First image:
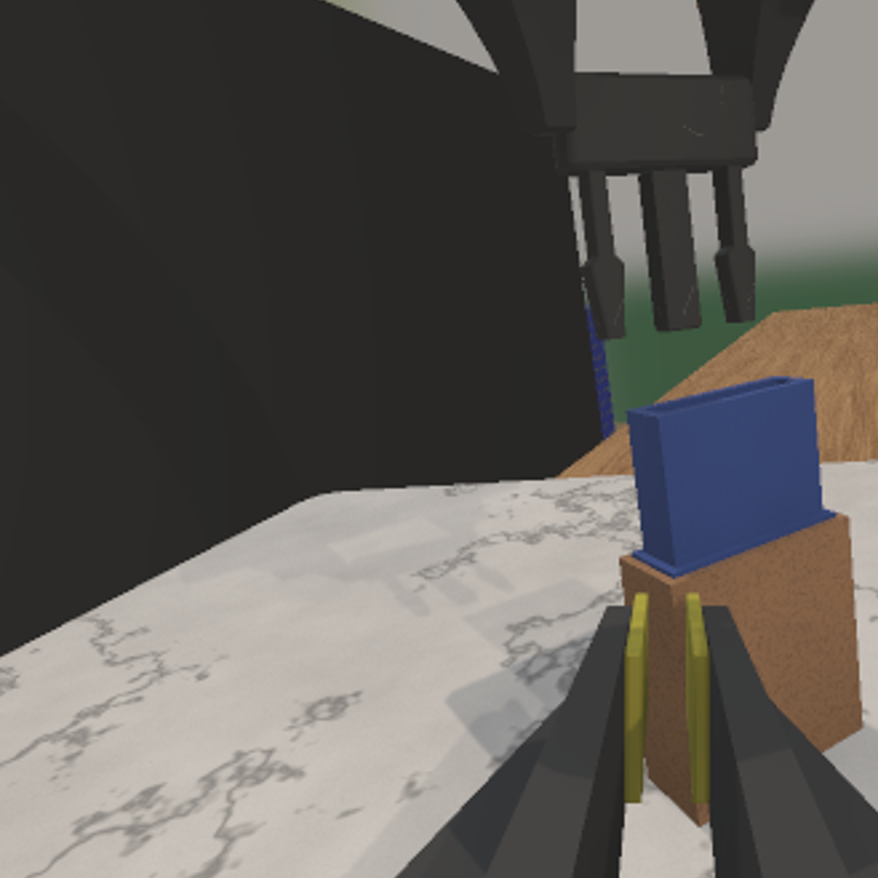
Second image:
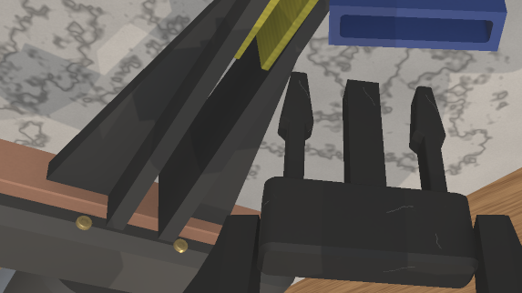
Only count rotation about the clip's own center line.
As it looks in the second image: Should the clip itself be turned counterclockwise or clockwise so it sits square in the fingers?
Counterclockwise
